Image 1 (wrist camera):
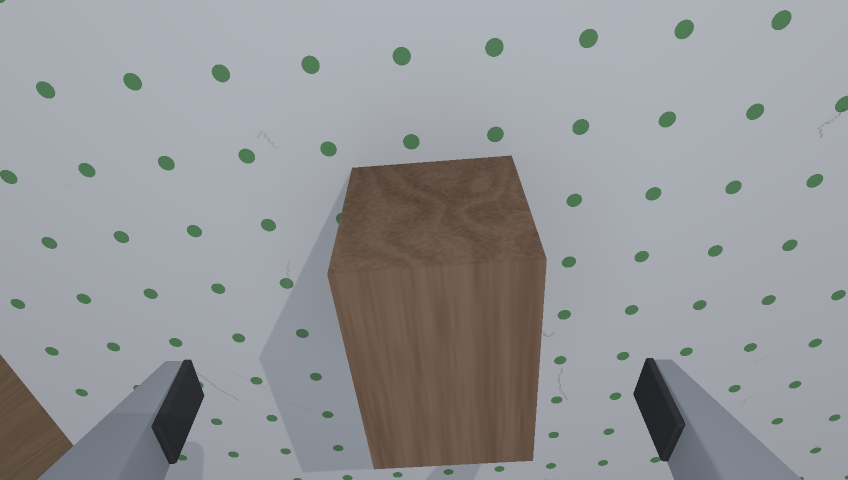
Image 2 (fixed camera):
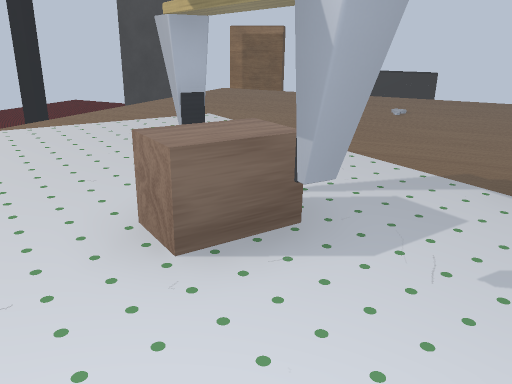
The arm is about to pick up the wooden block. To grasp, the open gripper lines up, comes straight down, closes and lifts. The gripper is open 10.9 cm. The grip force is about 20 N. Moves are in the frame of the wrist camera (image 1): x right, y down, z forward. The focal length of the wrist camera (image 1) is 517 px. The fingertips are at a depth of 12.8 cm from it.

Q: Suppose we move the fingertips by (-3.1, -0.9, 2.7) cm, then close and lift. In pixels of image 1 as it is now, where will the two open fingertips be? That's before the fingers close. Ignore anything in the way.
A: (132, 324) and (497, 323)

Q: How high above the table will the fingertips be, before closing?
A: 1.1 cm

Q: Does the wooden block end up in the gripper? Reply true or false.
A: false

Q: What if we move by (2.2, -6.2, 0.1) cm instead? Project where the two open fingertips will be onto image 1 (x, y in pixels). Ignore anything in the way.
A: (289, 128) and (725, 128)

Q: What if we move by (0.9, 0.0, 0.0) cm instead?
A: (235, 377) and (675, 375)

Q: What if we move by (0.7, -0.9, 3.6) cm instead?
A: (269, 318) and (613, 317)
